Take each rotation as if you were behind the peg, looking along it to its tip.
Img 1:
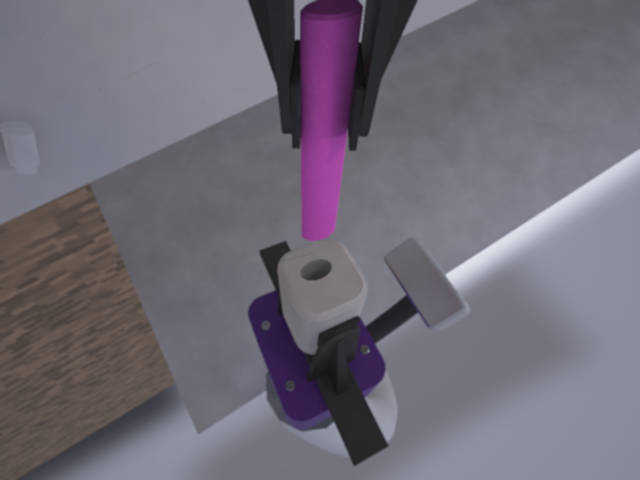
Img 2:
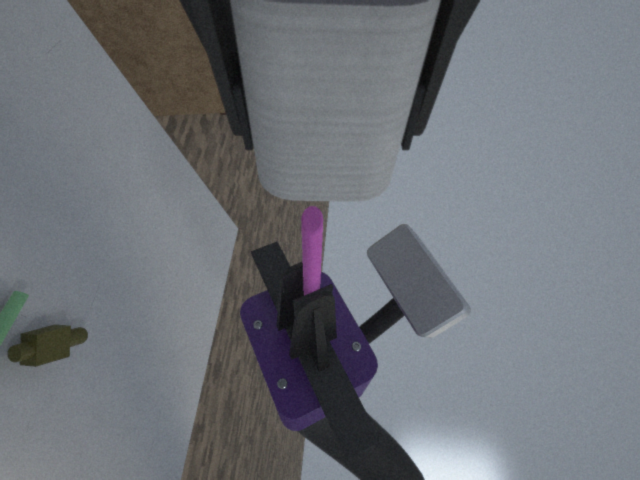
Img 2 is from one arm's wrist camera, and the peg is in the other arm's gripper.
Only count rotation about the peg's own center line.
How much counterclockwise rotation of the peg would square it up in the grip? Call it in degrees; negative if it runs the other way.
-27
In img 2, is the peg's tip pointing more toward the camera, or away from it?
toward
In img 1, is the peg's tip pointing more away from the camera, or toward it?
away
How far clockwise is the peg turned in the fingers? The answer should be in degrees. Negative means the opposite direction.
-27
